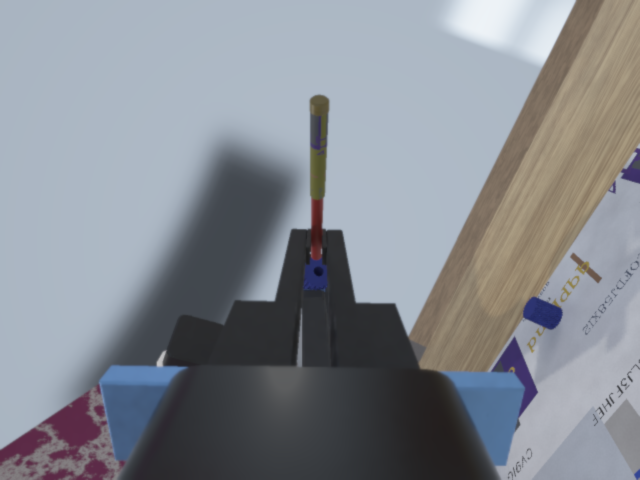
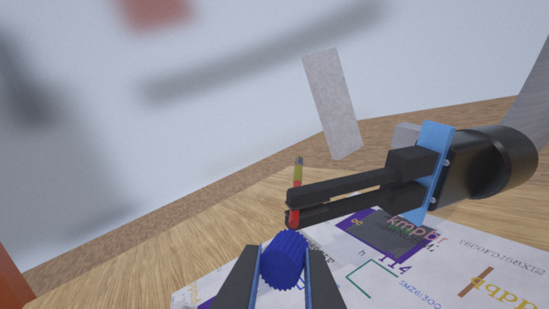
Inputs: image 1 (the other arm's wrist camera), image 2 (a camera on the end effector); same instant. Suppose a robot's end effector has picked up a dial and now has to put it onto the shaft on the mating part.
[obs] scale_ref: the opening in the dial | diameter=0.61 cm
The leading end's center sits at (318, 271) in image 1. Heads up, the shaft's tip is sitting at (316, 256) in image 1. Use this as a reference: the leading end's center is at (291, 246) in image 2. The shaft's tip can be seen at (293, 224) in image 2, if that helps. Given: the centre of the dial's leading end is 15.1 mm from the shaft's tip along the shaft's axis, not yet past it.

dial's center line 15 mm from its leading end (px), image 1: (312, 279)
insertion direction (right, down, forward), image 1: [0.02, -0.62, -0.78]
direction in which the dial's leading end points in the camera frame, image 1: [0.24, -0.39, -0.89]
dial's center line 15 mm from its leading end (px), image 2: (281, 263)
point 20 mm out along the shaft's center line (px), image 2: (291, 251)
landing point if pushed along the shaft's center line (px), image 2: (293, 226)
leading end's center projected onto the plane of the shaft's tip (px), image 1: (319, 256)

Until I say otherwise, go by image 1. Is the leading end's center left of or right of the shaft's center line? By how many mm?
right, 2 mm

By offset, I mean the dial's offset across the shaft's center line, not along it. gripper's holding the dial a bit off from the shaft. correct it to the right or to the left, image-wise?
to the left

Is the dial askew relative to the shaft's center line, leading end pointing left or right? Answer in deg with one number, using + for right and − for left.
13

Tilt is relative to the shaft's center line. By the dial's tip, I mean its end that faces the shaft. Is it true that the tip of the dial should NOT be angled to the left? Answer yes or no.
no

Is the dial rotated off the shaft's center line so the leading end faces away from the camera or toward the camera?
toward

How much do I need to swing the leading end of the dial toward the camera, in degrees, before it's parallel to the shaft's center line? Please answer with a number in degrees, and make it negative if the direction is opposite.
-14
